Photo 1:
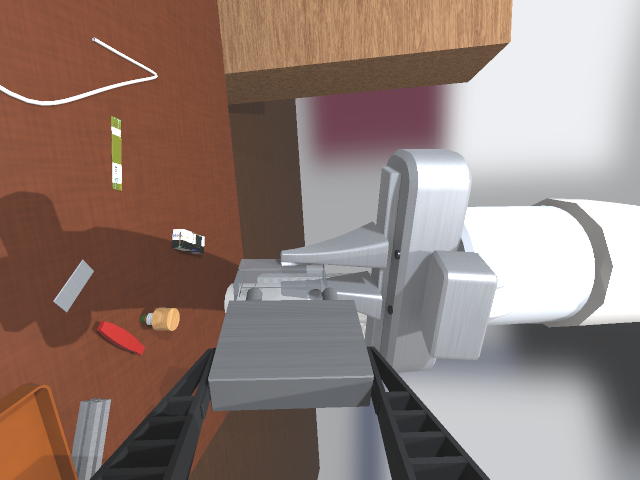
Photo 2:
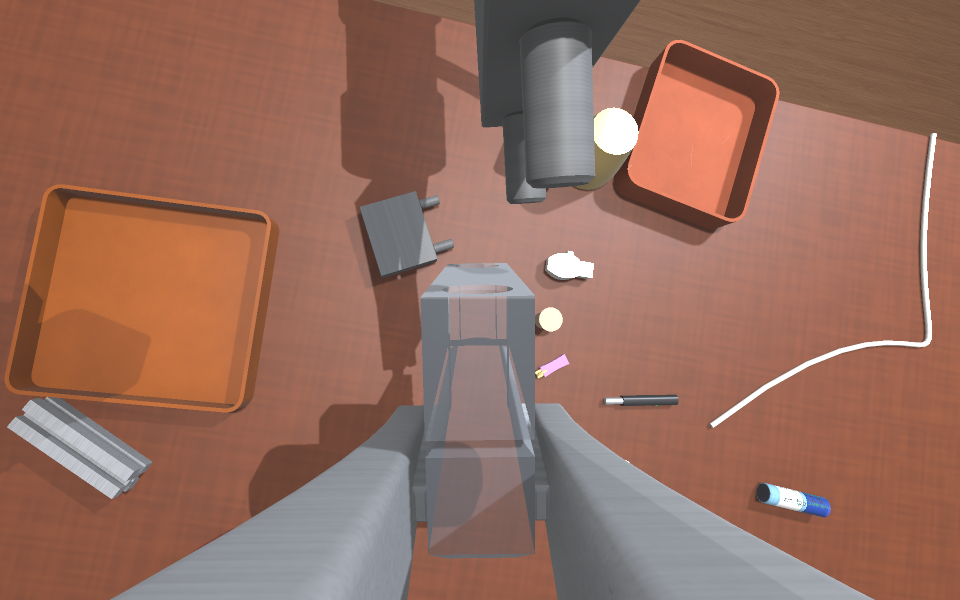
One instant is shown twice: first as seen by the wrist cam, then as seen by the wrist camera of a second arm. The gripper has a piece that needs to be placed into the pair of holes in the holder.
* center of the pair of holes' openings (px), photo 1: (280, 296)
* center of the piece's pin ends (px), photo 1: (292, 293)
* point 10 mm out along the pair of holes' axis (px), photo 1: (280, 307)
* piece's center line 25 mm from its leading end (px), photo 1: (292, 329)
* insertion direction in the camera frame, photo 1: [-0.07, -0.39, 0.92]
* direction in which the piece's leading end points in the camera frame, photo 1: [-0.07, -0.44, 0.90]
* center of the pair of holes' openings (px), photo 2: (477, 274)
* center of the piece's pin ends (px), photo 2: (539, 196)
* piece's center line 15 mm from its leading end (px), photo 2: (534, 82)
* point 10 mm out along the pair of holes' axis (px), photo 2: (476, 208)
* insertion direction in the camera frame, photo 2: [0.02, 0.99, 0.13]
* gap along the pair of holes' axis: 1.1 cm
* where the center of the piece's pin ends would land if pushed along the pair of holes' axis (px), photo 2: (538, 277)
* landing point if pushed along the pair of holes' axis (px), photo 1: (292, 280)
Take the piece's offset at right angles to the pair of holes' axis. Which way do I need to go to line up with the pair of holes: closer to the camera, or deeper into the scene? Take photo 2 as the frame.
Deeper into the scene.
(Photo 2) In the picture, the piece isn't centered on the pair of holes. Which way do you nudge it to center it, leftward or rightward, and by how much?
Leftward, 9 mm
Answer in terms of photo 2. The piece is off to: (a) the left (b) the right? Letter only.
b
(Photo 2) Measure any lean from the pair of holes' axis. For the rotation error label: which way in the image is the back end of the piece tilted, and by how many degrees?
Left, 3°
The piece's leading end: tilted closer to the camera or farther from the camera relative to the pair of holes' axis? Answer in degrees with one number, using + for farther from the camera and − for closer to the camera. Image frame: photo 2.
0
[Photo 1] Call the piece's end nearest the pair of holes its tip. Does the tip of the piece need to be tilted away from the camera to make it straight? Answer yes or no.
yes
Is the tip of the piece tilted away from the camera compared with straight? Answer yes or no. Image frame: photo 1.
no
